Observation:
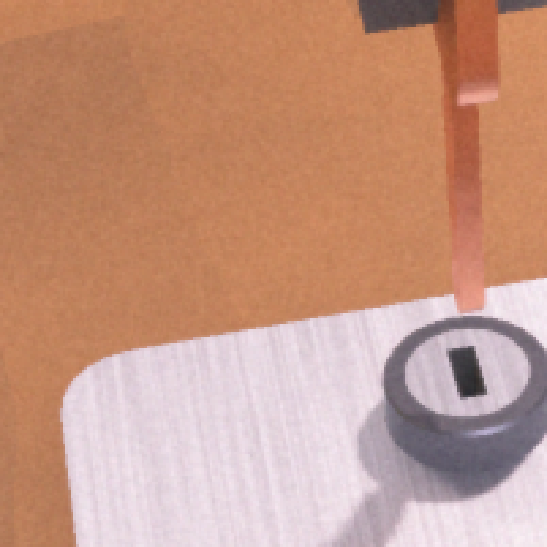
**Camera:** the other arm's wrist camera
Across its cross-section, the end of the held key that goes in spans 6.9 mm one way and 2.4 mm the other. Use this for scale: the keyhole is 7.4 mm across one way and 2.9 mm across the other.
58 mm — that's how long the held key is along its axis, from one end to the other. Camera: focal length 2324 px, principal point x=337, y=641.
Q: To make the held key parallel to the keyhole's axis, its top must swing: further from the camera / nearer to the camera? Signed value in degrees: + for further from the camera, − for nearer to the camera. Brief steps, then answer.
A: If it were straight, the held key would be seen about 47° from end-on
It's seen about 46° from end-on
Its top leans 47 - 46 = 1° nearer to the camera, so its lower end points further from the camera
=> 1

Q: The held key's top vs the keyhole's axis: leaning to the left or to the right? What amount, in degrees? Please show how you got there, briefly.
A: Lower end at x=468, y=305
30 mm back along its center line: x=457, y=65
If it were straight, that would be at x=455, y=61
The difference has a component of 1.8 px to the right
At about 11.08 px/mm, that's 1.8 / 11.08 = 0.2 mm
Its top leans asin(0.2 / 30) = 0° that way
=> 0°
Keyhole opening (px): x=467, y=372

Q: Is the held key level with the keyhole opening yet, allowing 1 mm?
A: No
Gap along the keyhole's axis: 8.8 mm
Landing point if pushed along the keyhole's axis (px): x=472, y=368
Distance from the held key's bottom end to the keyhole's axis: 0.8 mm
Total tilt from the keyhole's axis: 1°
